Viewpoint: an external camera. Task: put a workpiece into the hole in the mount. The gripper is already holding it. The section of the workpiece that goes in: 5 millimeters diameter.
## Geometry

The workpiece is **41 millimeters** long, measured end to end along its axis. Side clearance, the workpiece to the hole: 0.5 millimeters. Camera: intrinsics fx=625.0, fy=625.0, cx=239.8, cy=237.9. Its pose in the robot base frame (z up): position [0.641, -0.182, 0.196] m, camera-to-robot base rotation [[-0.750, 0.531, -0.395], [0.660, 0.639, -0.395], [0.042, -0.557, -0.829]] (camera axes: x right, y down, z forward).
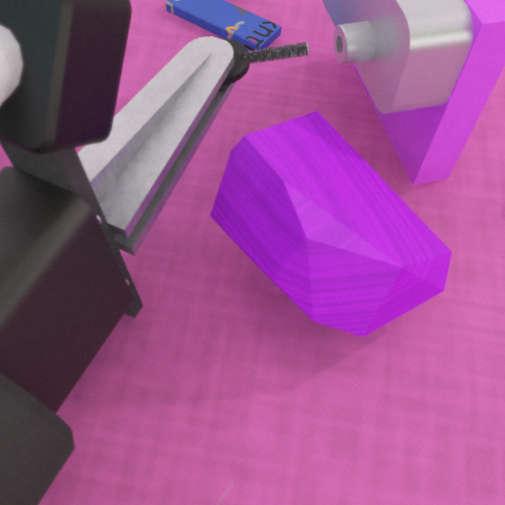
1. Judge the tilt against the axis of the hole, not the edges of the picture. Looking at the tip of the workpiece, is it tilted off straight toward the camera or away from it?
Toward

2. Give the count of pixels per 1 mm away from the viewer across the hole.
1.0

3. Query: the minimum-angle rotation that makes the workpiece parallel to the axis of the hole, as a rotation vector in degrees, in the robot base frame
[-3, -6, 6]

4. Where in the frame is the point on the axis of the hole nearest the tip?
(306, 49)

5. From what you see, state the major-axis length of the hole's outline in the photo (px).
18 px

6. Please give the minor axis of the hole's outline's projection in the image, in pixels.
6 px

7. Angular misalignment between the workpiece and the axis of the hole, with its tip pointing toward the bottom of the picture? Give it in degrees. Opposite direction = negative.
-1

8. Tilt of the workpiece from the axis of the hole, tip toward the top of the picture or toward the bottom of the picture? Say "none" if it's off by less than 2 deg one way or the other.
none

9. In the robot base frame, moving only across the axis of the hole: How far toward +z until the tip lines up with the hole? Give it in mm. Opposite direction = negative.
-0.4

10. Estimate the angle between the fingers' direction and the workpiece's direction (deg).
53 deg

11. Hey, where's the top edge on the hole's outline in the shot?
(338, 35)

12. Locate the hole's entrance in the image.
(339, 44)

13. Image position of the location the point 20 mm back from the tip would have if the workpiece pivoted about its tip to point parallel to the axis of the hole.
(251, 56)

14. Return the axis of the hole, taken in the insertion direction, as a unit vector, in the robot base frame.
[-0.89, 0.46, 0.00]

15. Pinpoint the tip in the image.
(307, 48)

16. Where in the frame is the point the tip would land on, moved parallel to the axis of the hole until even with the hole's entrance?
(339, 44)

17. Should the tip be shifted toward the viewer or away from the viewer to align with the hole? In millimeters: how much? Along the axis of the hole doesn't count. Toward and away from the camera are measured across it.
Away, 0.4 mm

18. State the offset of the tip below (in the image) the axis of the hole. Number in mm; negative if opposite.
-0.1
